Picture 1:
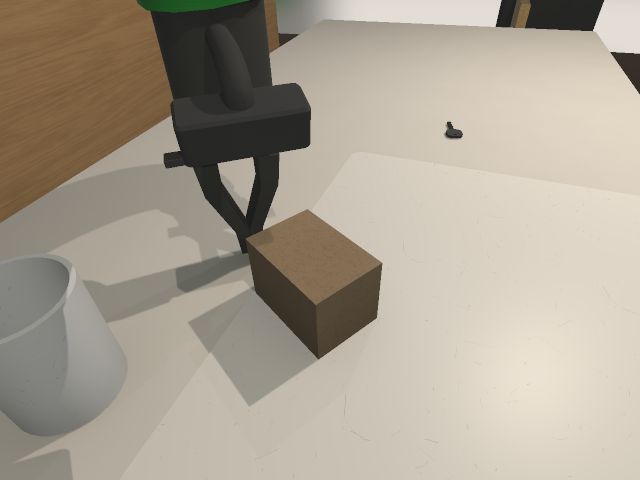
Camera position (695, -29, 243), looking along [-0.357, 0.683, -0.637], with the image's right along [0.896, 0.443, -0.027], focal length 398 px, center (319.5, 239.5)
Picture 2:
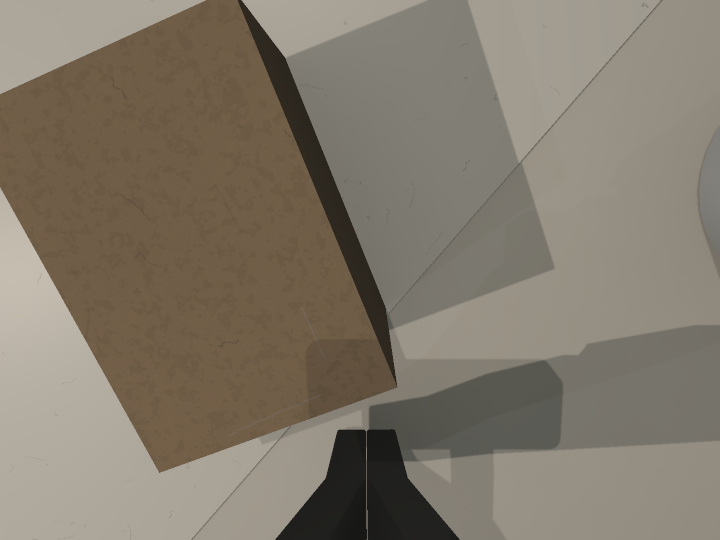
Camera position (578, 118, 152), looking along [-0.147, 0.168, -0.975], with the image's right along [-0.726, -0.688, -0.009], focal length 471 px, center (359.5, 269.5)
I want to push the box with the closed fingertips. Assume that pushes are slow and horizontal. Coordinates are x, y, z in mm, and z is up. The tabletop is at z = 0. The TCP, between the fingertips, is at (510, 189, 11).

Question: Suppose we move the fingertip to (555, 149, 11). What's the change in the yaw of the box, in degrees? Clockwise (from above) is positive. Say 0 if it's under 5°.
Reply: -10

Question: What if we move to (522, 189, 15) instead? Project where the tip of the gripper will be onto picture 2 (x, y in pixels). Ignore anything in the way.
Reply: (340, 444)
